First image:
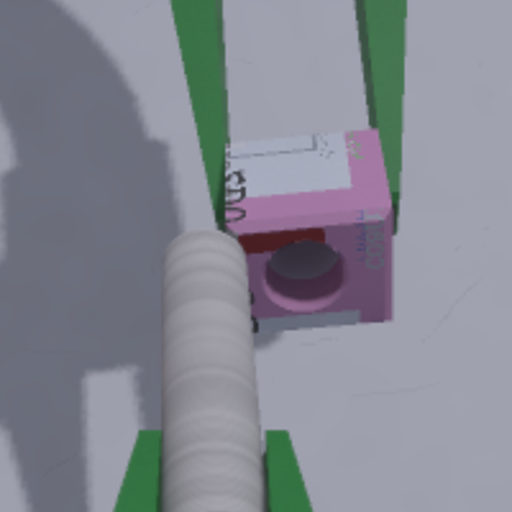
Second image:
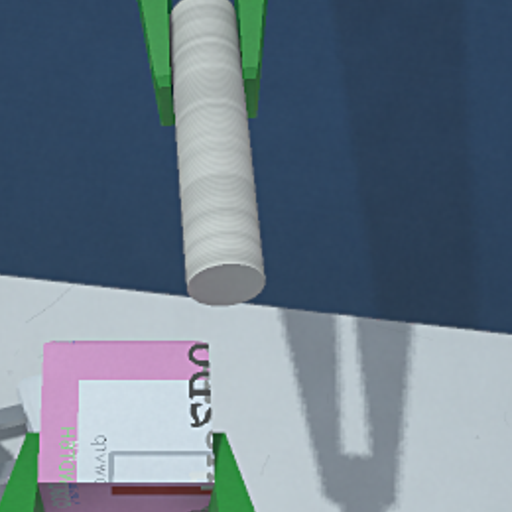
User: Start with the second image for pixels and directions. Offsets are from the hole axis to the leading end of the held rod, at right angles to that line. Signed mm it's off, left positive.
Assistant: -17 mm
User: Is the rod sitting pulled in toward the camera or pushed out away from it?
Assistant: Pulled in toward the camera, 11 mm.
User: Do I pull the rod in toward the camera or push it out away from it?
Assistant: Push it out away from the camera, 11 mm.
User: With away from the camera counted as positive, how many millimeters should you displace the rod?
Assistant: 11 mm
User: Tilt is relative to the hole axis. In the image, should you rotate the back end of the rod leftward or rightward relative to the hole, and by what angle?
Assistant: Rightward, 1.8°
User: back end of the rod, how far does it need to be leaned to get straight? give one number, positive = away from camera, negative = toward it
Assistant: +1.9°
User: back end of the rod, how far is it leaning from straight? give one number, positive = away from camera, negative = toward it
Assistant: -1.9°
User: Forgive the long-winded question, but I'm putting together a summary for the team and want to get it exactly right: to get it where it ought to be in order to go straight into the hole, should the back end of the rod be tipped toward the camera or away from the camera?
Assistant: Away
